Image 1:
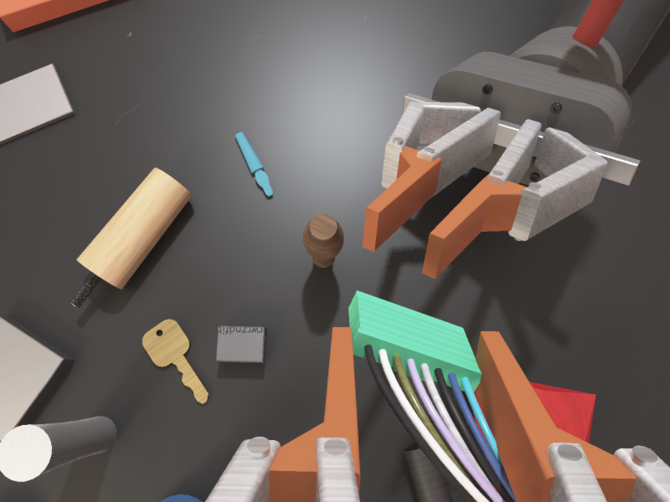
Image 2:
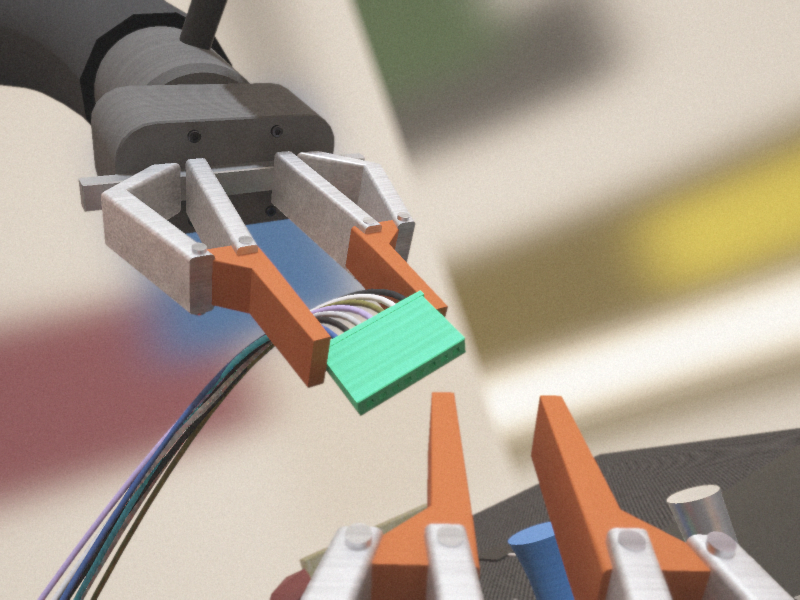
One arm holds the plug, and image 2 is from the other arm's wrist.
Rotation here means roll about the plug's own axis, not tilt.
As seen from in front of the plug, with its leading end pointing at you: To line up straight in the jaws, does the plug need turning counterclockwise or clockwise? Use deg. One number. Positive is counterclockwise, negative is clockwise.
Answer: -20
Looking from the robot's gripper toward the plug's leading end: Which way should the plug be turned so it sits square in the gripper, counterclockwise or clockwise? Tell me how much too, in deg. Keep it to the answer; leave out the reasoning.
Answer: 20° counterclockwise
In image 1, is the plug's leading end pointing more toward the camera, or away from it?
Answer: Away
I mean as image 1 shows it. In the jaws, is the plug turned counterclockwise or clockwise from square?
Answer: Clockwise
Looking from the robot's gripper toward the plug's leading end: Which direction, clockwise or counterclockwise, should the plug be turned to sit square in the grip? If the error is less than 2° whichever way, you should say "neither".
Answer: Counterclockwise
